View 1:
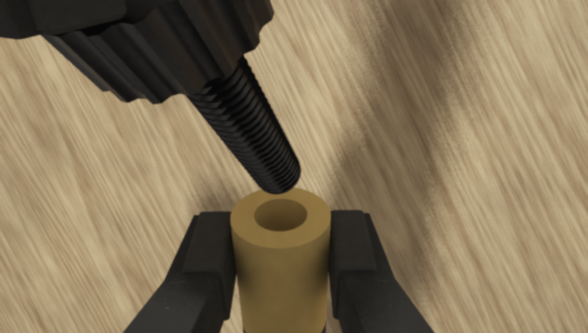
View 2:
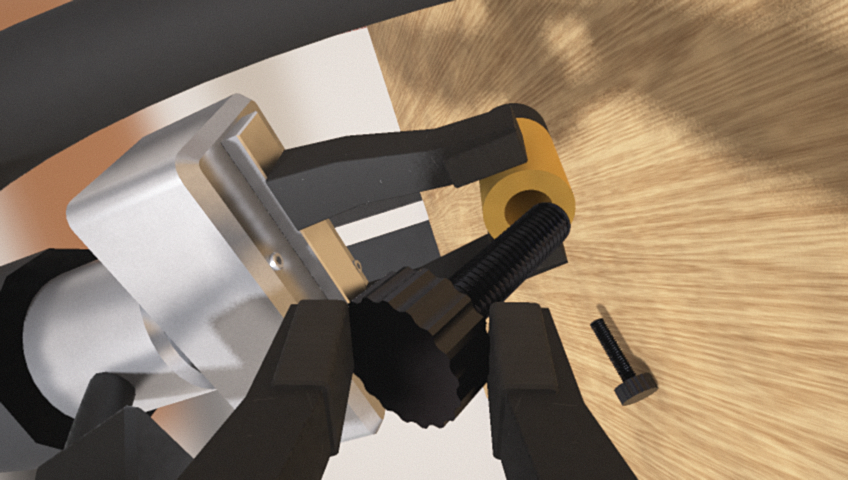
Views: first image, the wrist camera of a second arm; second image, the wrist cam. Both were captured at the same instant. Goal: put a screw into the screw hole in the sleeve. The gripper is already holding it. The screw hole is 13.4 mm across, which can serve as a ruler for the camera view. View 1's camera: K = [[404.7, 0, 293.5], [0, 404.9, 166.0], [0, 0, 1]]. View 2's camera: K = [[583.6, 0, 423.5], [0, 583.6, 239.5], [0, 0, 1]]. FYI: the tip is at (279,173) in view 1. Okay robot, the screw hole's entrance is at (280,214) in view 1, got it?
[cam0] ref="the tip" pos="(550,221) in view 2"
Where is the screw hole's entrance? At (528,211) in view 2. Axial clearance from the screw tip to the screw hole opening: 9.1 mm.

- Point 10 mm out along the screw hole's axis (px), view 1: (279,180)
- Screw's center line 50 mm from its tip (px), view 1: (183,26)
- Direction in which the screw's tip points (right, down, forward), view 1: [0.24, 0.43, 0.87]
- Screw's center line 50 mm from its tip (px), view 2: (437,326)
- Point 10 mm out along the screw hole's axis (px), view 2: (533,230)
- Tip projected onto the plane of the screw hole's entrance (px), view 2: (545,204)
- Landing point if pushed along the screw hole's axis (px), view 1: (280,203)
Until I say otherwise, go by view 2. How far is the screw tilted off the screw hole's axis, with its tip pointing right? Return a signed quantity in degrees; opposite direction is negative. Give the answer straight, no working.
+33
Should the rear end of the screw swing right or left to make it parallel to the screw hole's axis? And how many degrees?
Right, 33°
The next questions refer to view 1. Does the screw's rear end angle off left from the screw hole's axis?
Yes
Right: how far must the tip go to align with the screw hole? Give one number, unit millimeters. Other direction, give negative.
+0.1
